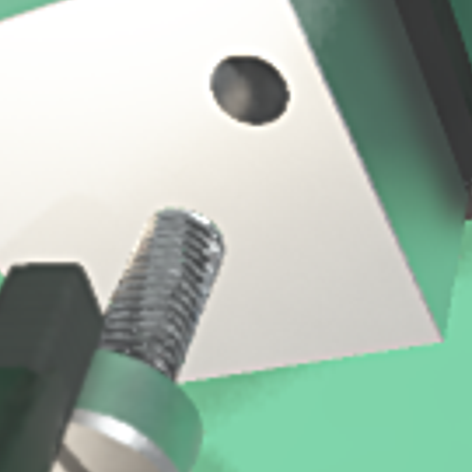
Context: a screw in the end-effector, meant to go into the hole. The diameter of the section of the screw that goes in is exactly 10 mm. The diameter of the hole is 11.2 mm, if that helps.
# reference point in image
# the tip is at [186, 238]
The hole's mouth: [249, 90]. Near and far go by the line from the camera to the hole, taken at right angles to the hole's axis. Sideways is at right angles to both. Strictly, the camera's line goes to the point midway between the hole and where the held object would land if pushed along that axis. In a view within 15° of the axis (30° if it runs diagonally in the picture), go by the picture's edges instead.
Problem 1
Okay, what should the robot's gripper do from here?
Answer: It's lined up and straight, so guide it straight in.
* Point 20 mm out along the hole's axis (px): [211, 179]
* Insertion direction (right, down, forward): [0.16, -0.74, 0.66]
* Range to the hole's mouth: 15.3 cm
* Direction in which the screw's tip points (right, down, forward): [0.16, -0.74, 0.65]
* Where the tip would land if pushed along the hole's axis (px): [249, 91]
